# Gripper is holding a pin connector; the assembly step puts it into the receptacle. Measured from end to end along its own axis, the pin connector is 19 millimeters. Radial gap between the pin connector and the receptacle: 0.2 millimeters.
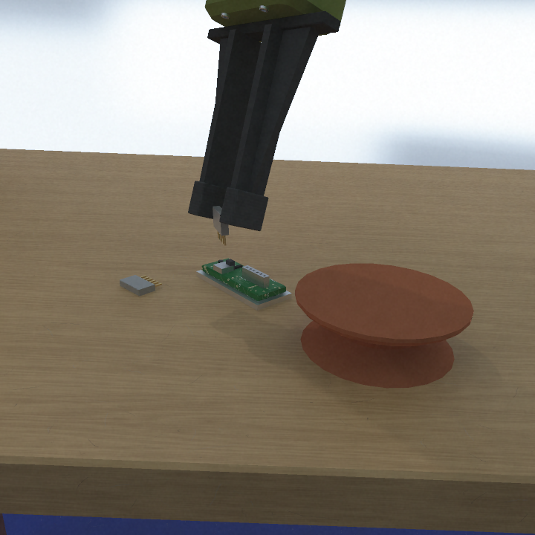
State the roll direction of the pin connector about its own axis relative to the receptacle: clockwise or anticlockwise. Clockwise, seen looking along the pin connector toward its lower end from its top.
Clockwise
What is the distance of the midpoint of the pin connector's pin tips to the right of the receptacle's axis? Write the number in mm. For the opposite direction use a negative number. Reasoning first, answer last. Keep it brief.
Lower end at (221, 241), receptacle at (255, 271)
Gap along the axis ≈ 25.9 mm
Pushed straight in, it lands at (221, 281)
Its miss has a component of 33.6 px to the left
Scale that way ≈ 1.59 px/mm
Offset = 33.6 / 1.59 = 21.1 mm
=> -21.1
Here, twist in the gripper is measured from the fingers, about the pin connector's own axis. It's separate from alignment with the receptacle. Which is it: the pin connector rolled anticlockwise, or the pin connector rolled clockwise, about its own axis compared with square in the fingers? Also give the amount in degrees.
24° clockwise
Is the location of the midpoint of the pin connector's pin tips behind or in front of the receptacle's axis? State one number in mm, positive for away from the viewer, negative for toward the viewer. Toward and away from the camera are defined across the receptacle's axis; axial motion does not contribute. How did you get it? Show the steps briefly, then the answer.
Lower end at (221, 241), receptacle at (255, 271)
Gap along the axis ≈ 25.9 mm
Pushed straight in, it lands at (221, 281)
Its miss has a component of 10.2 px toward the viewer
Scale that way ≈ 0.63 px/mm
Offset = 10.2 / 0.63 = 16.2 mm
=> -16.2
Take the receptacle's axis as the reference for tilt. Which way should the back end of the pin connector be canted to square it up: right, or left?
It should be canted right.
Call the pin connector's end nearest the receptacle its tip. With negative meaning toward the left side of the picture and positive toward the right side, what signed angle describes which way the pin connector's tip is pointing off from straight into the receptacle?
+4°
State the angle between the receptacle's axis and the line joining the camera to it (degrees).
67
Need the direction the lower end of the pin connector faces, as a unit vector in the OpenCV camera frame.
[0.03, 0.94, 0.33]
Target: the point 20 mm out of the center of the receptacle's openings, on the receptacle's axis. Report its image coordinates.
(256, 242)
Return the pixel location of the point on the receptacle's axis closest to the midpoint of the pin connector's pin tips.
(256, 233)
